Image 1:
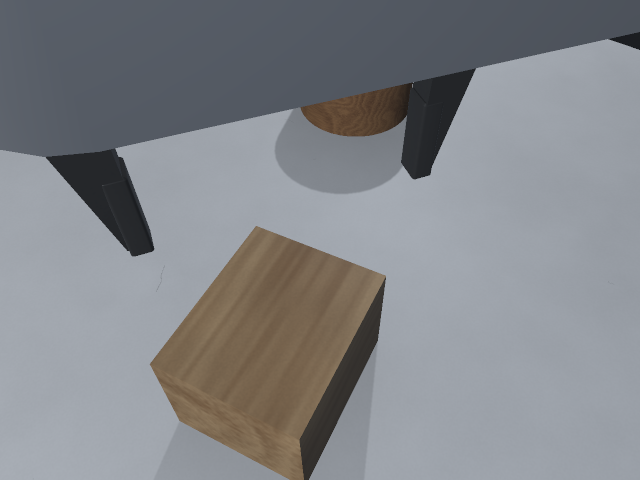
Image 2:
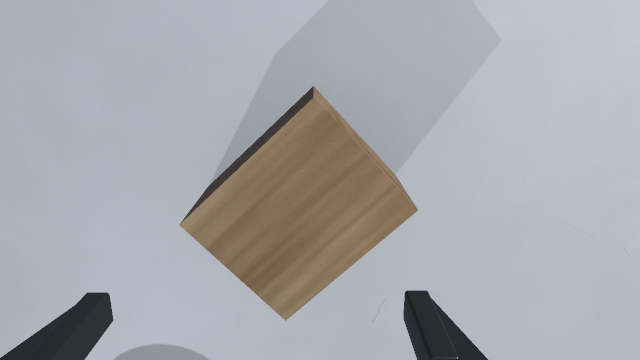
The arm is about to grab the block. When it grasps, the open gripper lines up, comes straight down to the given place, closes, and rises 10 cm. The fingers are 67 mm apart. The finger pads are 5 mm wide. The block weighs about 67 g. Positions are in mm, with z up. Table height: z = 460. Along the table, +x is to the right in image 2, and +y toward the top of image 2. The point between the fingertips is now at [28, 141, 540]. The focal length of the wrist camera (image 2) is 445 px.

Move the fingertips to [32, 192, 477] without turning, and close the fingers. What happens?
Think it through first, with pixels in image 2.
Open fingertips: [186, 67] and [387, 67]
Their height above the table: 17 mm
Way in: clear.
Between the pads: nothing. They close 5 mm to the side of it.
Answer: The fingers miss it, and close on air.

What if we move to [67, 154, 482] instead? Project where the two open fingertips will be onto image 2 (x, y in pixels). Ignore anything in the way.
[290, 179] and [482, 178]
